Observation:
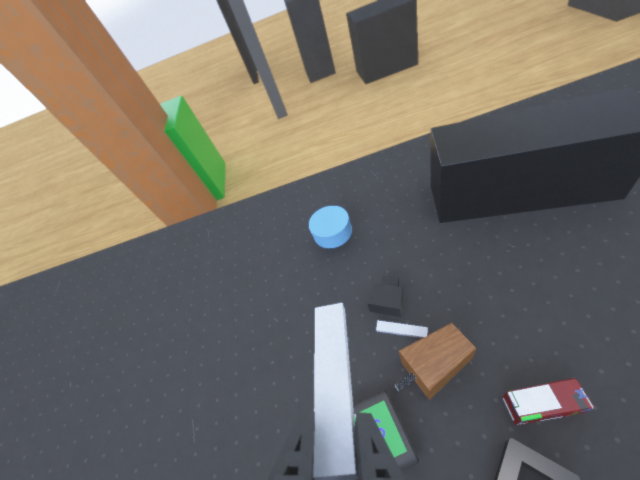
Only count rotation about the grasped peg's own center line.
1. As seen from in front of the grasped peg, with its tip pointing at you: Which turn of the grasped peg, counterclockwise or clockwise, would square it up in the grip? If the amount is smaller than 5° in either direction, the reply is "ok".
Counterclockwise
